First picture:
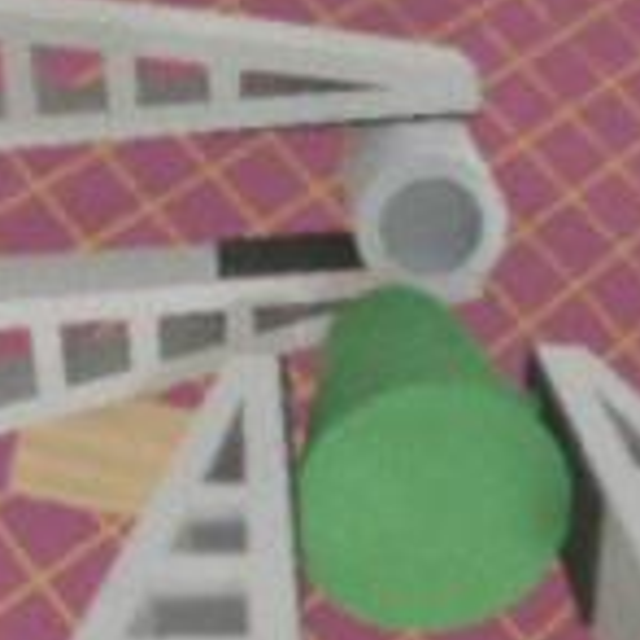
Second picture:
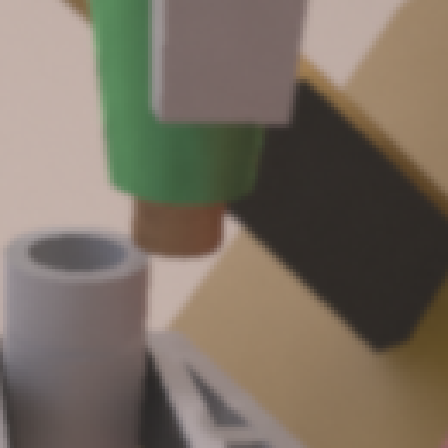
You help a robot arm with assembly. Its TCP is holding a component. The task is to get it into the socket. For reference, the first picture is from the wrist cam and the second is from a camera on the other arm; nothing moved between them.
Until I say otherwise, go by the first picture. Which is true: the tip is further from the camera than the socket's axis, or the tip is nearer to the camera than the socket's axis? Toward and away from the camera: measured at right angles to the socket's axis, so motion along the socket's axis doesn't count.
Further

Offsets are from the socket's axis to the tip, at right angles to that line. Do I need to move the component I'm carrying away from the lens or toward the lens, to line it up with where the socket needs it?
I need to move it toward the lens.

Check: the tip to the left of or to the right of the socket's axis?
Left
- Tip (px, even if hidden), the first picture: (386, 328)
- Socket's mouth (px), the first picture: (431, 227)
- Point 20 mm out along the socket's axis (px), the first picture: (459, 299)
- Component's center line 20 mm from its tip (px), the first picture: (407, 414)
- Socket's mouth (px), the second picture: (77, 252)
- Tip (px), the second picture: (176, 242)
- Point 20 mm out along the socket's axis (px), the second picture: (81, 65)
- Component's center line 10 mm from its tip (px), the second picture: (182, 147)
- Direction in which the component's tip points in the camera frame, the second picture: [0.02, 0.92, 0.39]
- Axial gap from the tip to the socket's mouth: 2.9 mm
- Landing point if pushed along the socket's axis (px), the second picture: (175, 269)
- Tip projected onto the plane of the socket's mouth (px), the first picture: (383, 317)
